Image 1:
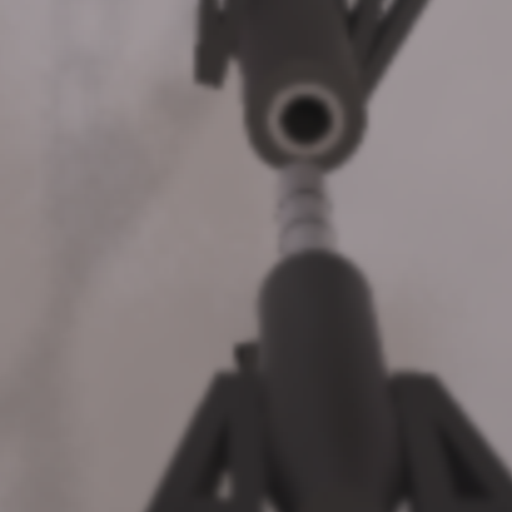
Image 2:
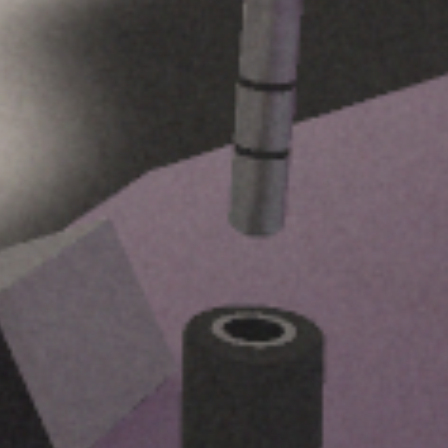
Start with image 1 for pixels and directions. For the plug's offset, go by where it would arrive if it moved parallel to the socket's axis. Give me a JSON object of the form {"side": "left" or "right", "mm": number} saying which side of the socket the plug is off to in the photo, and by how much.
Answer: {"side": "left", "mm": 2}
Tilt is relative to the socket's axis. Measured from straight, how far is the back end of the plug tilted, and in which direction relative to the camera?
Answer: 4°, toward the camera
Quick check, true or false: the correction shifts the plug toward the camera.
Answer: True
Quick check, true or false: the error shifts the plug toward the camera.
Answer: False
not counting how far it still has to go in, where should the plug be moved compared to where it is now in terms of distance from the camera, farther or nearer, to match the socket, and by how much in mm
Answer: nearer, 3 mm
